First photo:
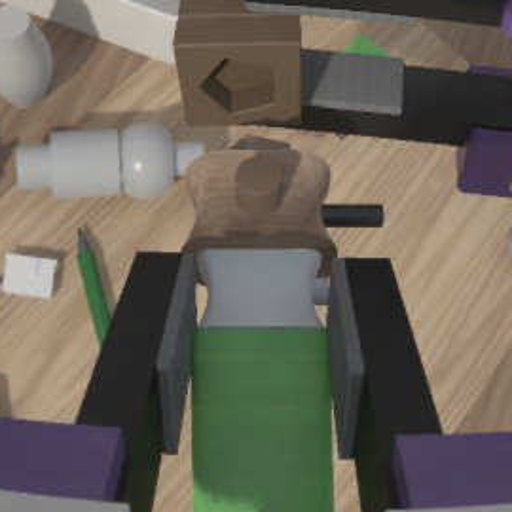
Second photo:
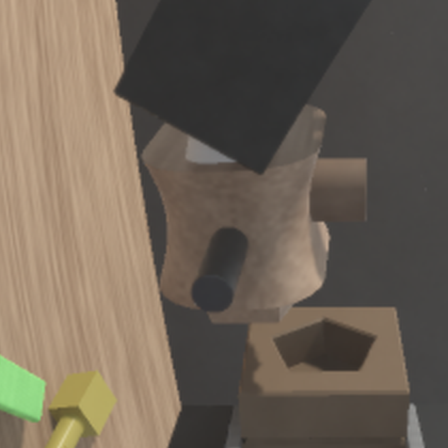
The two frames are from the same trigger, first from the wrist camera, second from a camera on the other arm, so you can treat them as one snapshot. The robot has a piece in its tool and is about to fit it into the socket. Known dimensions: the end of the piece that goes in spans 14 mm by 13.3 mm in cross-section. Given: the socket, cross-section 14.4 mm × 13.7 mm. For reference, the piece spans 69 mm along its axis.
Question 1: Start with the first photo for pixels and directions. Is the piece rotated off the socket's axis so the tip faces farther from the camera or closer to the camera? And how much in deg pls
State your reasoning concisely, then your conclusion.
If it were straight, the piece would be seen about 51° from end-on
It's seen about 52° from end-on
Its back end leans 52 - 51 = 1° farther from the camera, so its tip points closer to the camera
So: 1° closer

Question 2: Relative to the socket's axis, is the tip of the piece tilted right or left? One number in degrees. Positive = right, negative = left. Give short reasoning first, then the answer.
Tip at (257, 156)
50 mm back along its center line: (261, 422)
If it were straight, that would be at (252, 420)
The difference has a component of 10.0 px right
At about 6.74 px/mm, that's 10.0 / 6.74 = 1.5 mm
Its back end leans asin(1.5 / 50) = 2° that way, so its tip points left
So: -2

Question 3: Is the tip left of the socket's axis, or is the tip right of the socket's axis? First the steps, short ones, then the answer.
Tip at (257, 156), socket at (240, 87)
Gap along the axis ≈ 8.8 mm
Pushed straight in, it lands at (258, 121)
Its miss has a component of 19.8 px right
Scale that way ≈ 5.31 px/mm
Offset = 19.8 / 5.31 = 3.7 mm
So: right

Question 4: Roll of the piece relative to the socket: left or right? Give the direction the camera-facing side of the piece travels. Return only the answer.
right

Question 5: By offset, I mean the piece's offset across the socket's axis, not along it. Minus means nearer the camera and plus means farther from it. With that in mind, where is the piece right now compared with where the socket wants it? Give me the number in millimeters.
+9.0 mm

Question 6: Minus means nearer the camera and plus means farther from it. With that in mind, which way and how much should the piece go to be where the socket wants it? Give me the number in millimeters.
-9.0 mm
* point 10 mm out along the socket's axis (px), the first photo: (238, 128)
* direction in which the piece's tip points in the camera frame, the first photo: [-0.03, -0.82, 0.58]
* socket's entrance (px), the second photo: (323, 345)
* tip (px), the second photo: (251, 299)
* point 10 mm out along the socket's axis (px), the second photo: (323, 280)
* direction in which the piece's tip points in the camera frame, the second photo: [0.02, 0.85, 0.52]
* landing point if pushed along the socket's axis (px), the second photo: (254, 357)

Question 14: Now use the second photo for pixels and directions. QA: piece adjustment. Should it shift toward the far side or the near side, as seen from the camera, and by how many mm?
Far side, 2.5 mm

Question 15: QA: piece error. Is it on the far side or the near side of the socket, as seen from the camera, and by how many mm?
Near side, 2.5 mm
